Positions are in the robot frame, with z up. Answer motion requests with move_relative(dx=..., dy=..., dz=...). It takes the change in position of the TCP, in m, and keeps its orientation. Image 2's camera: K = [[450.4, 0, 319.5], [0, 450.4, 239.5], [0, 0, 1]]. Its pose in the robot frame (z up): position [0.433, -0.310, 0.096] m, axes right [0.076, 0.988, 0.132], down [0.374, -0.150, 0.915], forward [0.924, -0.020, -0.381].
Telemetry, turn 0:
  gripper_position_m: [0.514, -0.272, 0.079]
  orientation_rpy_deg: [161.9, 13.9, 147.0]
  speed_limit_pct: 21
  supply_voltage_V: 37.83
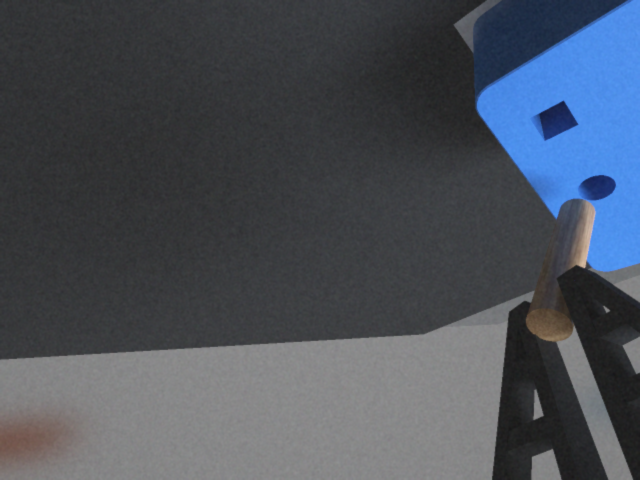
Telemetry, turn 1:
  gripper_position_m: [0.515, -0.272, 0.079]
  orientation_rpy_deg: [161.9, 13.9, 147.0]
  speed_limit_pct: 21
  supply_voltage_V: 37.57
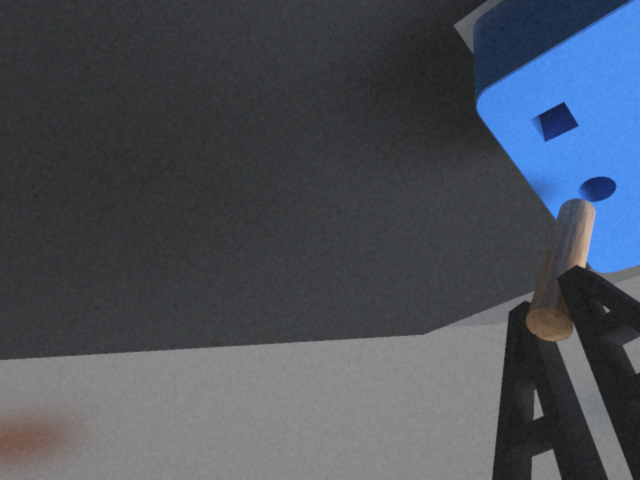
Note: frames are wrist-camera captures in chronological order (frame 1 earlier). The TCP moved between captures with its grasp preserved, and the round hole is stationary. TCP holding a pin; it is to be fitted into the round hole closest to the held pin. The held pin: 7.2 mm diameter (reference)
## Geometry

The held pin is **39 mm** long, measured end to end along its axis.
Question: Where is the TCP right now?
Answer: [0.515, -0.272, 0.079]

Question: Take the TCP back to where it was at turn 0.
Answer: move_relative(dx=-0.001, dy=0.000, dz=0.000)

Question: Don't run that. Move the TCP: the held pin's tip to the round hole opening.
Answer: move_relative(dx=0.002, dy=0.008, dz=-0.006)
